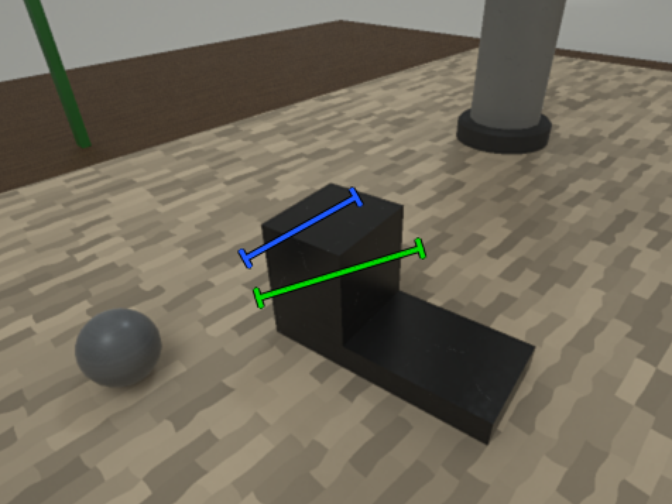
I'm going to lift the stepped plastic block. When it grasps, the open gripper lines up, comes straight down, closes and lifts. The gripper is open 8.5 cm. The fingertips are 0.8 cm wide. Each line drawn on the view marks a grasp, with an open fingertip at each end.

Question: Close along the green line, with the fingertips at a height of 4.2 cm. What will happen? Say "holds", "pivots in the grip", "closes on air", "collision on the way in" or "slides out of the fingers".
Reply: holds
